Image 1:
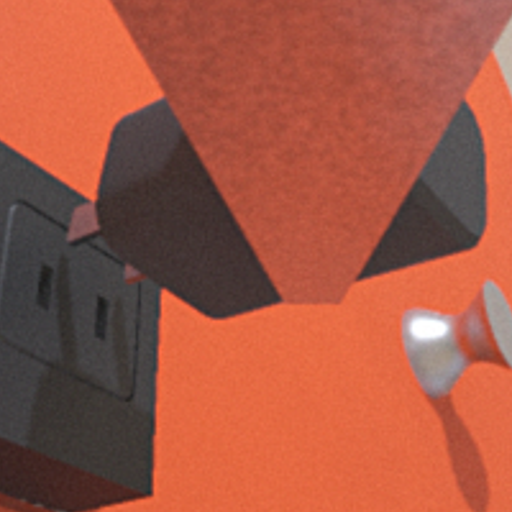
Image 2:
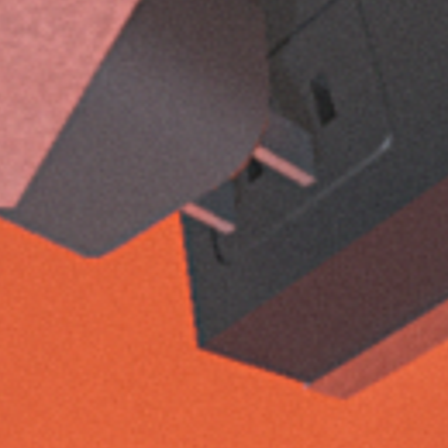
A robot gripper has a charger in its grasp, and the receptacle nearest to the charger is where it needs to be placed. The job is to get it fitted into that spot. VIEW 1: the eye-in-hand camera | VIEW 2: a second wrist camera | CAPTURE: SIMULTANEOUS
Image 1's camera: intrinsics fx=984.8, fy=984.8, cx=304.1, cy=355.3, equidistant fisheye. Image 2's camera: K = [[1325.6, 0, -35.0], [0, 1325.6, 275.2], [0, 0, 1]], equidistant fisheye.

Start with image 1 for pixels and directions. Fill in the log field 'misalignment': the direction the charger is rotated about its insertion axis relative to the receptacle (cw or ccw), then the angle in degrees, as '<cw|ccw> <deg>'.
cw 4
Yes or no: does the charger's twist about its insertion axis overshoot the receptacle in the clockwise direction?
Yes
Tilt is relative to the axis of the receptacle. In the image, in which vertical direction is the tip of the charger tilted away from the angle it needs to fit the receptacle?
Up
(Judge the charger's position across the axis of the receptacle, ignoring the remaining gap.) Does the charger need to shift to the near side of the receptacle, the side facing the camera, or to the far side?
near
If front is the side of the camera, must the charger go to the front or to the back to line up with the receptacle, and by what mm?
To the front, 7.0 mm.
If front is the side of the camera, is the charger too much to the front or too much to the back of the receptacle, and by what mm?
Too much to the back, 7.0 mm.
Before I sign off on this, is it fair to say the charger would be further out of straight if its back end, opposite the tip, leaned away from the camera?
No
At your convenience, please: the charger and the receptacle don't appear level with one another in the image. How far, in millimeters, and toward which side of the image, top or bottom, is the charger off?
Toward the top, 6.4 mm
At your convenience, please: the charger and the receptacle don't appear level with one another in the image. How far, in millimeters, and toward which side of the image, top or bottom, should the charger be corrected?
Toward the bottom, 6.4 mm
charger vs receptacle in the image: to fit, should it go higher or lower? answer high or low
low
